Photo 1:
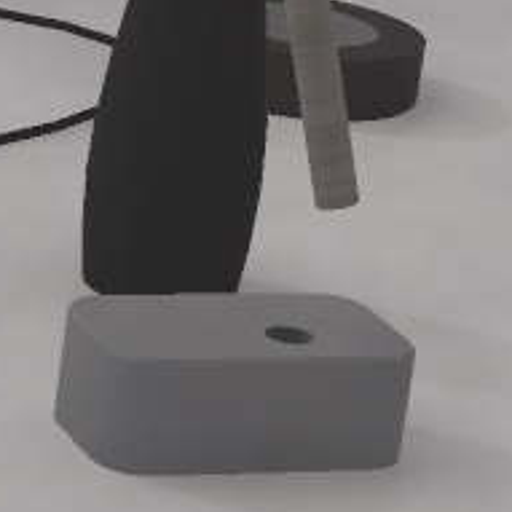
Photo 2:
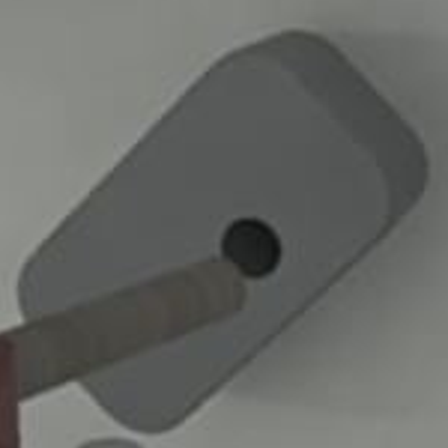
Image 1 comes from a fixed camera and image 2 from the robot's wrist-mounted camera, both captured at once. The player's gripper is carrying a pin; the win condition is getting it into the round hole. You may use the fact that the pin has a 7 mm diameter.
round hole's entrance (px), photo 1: (289, 335)
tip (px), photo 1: (337, 205)
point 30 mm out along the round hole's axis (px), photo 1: (316, 153)
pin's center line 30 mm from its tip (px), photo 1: (309, 16)
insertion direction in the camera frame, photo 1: [-0.12, 0.96, 0.26]
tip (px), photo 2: (222, 285)
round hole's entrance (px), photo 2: (251, 248)
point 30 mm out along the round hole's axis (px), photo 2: (161, 318)
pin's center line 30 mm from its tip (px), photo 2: (34, 358)
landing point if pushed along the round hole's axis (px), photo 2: (282, 237)
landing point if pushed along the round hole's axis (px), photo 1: (317, 338)
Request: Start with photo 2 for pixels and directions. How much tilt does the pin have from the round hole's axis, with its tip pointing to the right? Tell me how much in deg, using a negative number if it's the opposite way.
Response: 17
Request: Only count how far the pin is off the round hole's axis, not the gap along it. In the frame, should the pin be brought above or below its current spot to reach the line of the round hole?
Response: Below
